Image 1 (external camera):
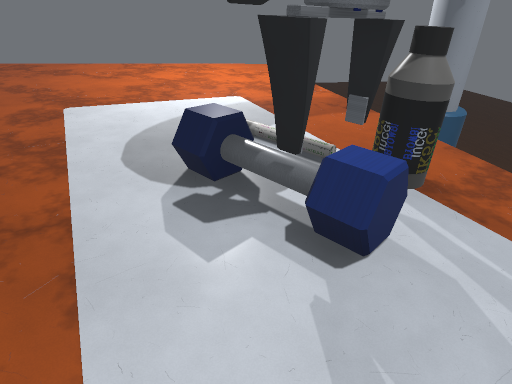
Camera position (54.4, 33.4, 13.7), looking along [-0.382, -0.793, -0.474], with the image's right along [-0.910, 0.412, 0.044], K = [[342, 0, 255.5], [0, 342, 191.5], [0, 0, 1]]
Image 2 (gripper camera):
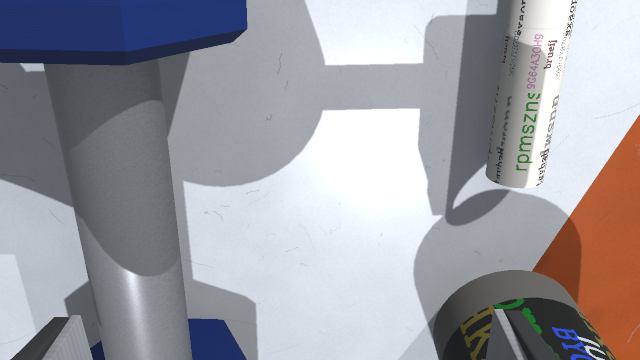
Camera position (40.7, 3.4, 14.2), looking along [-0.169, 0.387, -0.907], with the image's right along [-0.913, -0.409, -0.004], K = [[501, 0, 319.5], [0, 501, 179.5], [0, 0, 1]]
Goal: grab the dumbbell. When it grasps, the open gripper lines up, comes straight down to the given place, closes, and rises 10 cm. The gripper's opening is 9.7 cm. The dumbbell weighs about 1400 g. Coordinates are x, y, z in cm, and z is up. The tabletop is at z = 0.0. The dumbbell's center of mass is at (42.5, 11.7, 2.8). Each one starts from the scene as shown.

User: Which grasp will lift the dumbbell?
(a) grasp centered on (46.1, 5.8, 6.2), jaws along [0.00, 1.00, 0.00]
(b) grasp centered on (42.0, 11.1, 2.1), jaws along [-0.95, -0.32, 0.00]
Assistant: (b)
